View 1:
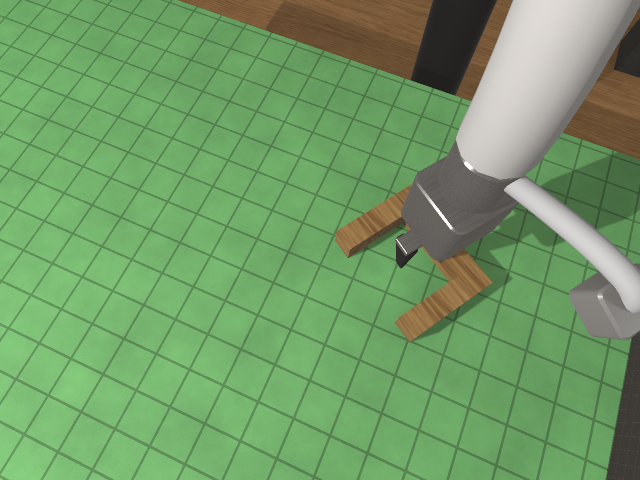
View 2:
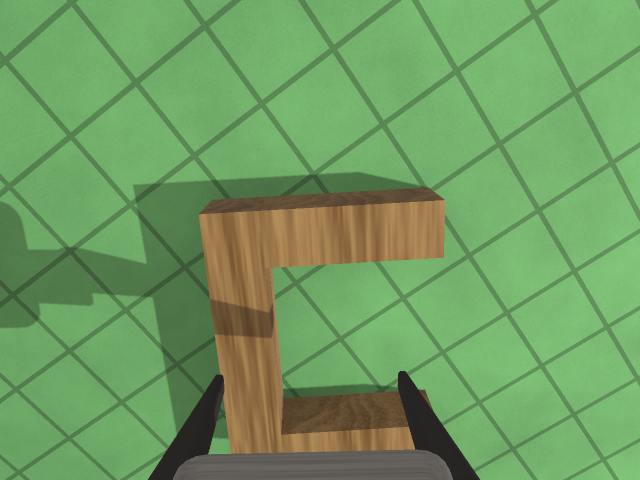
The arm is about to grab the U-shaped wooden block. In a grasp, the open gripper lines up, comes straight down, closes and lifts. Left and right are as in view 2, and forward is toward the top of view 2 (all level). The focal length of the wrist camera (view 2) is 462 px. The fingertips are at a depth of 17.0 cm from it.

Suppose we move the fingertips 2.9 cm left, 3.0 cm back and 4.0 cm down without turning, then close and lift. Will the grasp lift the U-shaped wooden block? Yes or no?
Yes

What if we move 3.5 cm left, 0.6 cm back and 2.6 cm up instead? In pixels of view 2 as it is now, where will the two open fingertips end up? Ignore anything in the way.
(99, 448) and (302, 443)

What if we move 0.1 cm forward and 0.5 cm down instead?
(226, 373) and (395, 369)

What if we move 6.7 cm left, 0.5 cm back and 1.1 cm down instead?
(57, 380) and (222, 377)

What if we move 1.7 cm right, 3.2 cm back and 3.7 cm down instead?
(279, 394) and (416, 391)

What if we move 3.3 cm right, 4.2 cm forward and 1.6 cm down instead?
(312, 258) and (482, 256)

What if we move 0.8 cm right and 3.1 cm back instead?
(250, 452) and (414, 448)

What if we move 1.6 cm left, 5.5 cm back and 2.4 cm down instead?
(205, 457) and (347, 454)

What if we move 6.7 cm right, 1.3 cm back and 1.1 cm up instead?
(409, 429) and (586, 426)
